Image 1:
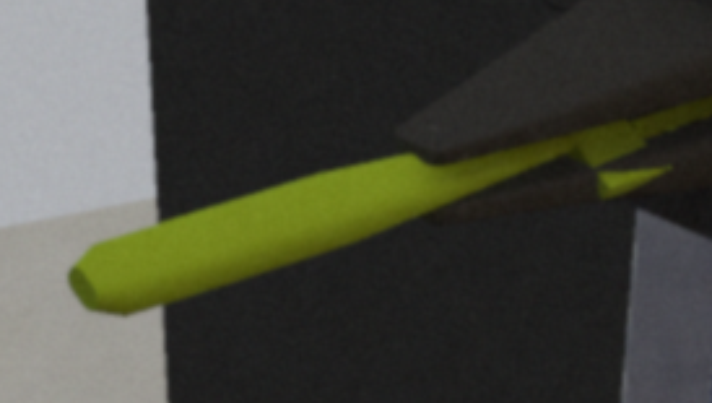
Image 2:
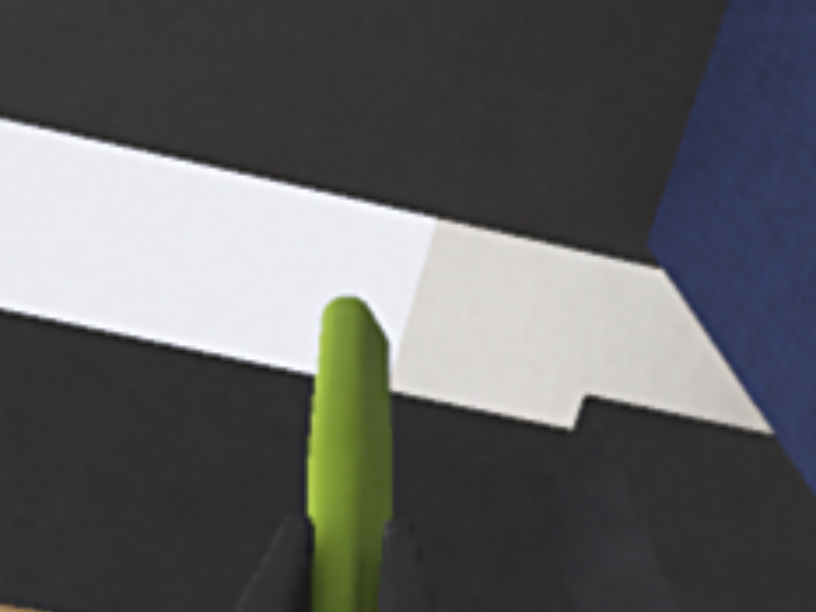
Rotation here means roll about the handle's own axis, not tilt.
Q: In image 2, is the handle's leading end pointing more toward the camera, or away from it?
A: Away
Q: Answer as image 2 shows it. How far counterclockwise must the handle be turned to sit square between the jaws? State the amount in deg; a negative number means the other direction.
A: -29.9
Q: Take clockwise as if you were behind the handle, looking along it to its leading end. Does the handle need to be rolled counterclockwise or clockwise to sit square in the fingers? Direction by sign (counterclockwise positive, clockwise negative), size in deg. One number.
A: -29.9
